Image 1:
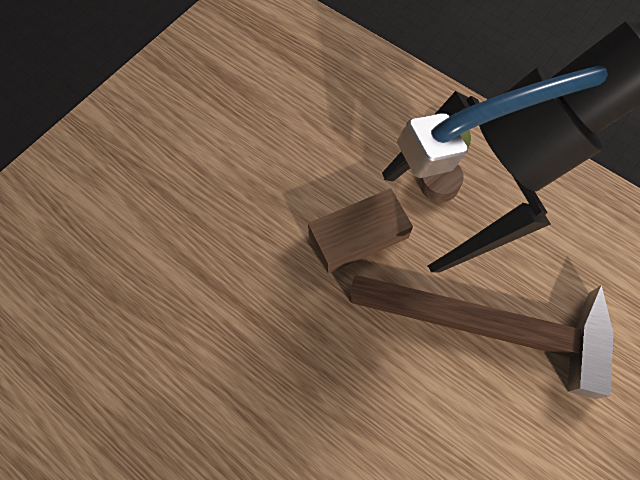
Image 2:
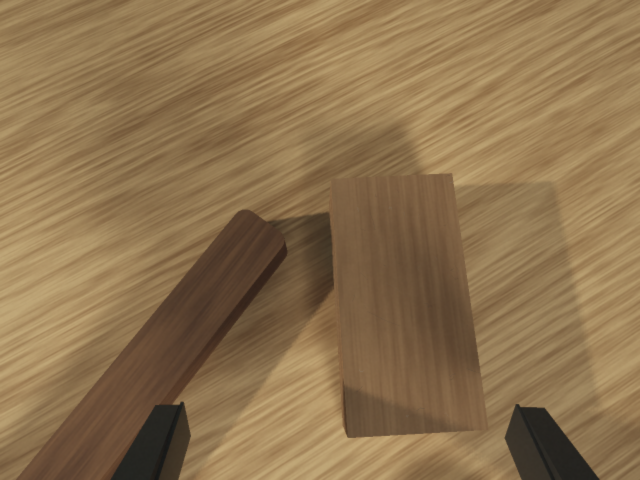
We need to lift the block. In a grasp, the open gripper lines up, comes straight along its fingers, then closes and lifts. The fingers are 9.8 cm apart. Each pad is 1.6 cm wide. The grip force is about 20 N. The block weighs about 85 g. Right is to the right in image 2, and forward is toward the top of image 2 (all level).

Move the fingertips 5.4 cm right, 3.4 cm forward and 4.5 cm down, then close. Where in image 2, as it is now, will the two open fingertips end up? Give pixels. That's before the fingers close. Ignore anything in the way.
(351, 319) and (582, 321)

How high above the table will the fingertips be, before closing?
0.4 cm

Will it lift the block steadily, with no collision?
No
